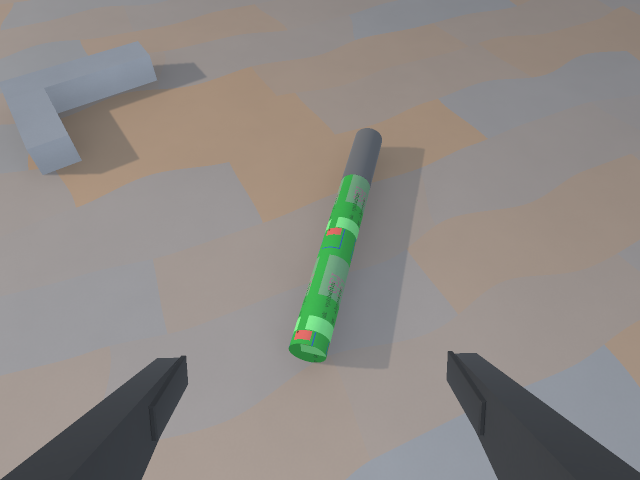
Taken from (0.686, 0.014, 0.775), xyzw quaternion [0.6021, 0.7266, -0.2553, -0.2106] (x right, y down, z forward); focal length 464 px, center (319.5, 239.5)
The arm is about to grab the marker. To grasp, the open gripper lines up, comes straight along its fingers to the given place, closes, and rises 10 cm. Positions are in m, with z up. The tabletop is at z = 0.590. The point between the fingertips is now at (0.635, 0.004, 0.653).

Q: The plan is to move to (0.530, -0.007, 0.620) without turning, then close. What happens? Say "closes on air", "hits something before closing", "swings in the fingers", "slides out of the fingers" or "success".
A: closes on air
